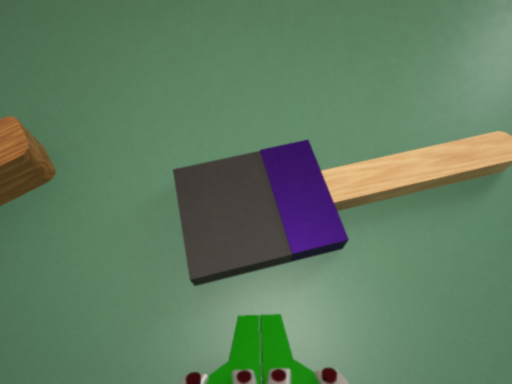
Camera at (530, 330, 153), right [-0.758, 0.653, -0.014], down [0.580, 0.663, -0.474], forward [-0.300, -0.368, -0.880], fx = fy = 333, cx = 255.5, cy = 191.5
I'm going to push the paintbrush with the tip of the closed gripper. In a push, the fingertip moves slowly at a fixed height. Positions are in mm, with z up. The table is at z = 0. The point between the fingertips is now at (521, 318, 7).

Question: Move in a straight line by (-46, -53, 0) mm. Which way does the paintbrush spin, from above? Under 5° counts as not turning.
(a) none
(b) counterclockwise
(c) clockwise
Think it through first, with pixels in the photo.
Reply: The push goes from (259, 328) to (260, 179).
In the photo, it goes mostly up.
The center of mass is at (316, 193).
The push's line passes left of the center of mass.
Pushing up, left of the center of mass, turns it clockwise.
Answer: c

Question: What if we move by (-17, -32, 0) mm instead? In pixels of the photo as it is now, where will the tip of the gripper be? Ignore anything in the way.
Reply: (242, 244)

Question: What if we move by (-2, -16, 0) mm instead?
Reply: (238, 295)
